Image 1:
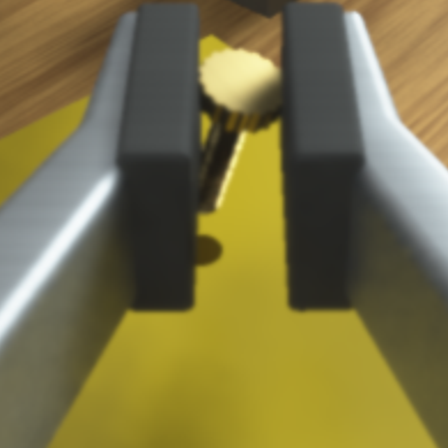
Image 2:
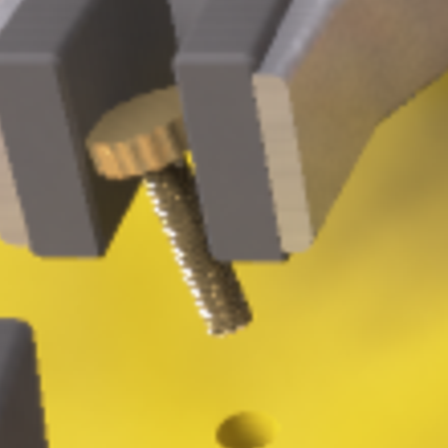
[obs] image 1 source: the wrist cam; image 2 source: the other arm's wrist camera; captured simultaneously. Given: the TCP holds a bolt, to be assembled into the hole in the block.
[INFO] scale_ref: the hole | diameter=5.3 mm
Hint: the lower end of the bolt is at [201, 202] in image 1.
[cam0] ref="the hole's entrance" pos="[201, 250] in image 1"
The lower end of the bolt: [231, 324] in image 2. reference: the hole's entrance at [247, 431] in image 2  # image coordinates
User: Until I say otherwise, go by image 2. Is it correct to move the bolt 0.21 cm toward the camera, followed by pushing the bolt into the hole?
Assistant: No. Tilt the bolt's back end 11 deg right and 12 deg toward the camera, pivoting on its tip. Then make that move, and push it straight in.
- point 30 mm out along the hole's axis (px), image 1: [195, 43]
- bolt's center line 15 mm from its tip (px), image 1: [233, 110]
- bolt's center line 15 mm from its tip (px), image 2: [163, 164]
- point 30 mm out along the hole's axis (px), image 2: [186, 127]
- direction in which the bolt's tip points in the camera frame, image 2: [0.31, 0.87, 0.39]
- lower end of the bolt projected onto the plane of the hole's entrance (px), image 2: [249, 414]
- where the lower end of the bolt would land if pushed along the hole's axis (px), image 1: [203, 263]
